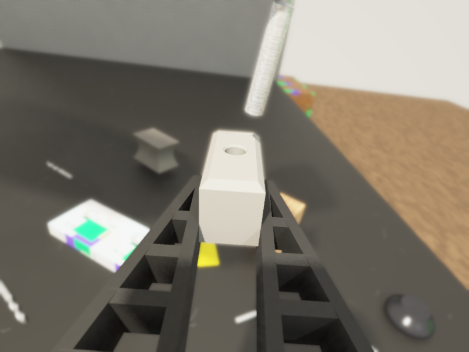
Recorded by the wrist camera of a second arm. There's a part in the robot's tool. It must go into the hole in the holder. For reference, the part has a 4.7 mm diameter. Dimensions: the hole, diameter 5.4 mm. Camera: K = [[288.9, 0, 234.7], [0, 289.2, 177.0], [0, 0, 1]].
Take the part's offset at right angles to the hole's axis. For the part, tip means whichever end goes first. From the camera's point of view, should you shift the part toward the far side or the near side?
The near side
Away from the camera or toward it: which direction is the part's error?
Away from the camera.
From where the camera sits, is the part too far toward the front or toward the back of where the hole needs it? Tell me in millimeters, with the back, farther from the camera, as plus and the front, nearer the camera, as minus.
+3.5 mm
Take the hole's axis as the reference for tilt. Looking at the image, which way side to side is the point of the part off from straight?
Left
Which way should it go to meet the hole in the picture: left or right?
Left
